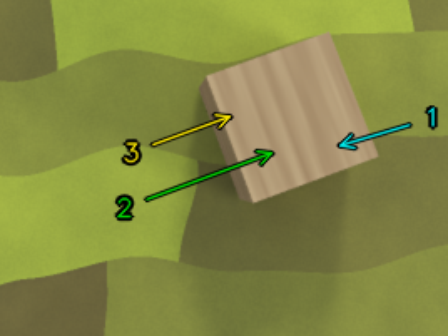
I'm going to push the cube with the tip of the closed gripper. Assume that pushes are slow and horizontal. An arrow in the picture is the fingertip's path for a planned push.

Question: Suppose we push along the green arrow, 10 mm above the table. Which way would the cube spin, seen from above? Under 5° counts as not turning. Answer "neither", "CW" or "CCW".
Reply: CCW
